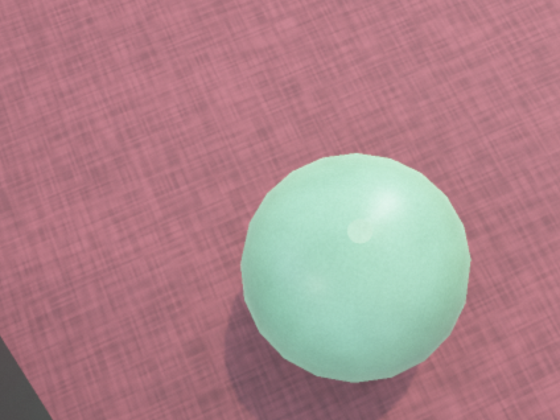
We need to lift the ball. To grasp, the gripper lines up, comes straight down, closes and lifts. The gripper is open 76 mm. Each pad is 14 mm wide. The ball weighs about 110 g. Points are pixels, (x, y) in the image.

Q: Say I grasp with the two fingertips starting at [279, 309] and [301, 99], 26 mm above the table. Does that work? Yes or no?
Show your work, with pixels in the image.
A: Way in: a finger hits the ball at [297, 287].
Answer: No
